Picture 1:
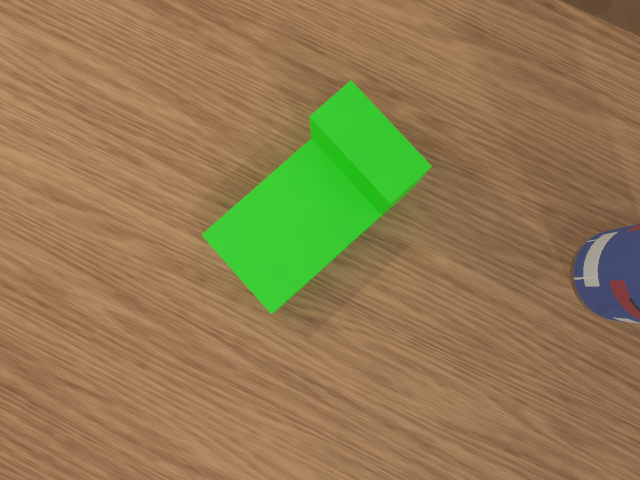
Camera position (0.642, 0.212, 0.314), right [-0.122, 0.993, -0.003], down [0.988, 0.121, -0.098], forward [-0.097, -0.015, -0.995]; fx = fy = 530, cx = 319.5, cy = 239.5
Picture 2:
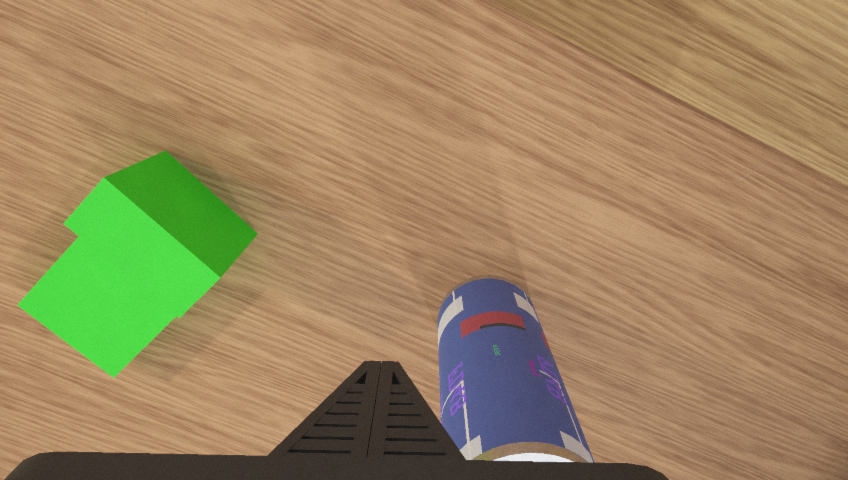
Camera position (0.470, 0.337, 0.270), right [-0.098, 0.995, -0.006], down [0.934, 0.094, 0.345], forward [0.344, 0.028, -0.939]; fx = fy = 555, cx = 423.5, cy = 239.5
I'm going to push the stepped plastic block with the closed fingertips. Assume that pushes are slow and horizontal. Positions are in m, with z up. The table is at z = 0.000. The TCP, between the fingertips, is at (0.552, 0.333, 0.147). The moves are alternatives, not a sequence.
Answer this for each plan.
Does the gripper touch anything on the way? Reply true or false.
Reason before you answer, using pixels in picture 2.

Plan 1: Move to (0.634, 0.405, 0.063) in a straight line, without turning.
Path of the gripper's tip: (381, 370) to (540, 434)
Height above the table: 0.147 m to 0.063 m
After 0.054 m, a finger hits the can at (506, 453).
Answer: true

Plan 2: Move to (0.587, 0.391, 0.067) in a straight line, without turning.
Path of the gripper's tip: (381, 370) to (526, 347)
Height above the table: 0.147 m to 0.067 m
After 0.081 m, a finger hits the can at (540, 453).
Answer: true
